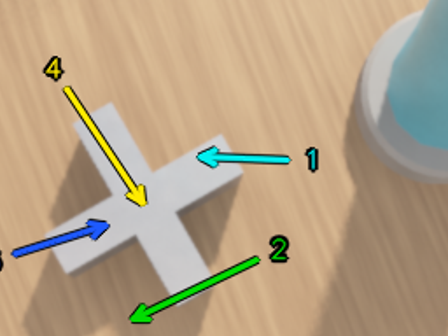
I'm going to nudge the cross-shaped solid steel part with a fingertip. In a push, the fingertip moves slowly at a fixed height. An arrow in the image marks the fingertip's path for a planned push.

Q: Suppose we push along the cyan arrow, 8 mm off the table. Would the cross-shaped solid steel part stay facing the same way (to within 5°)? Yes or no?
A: No
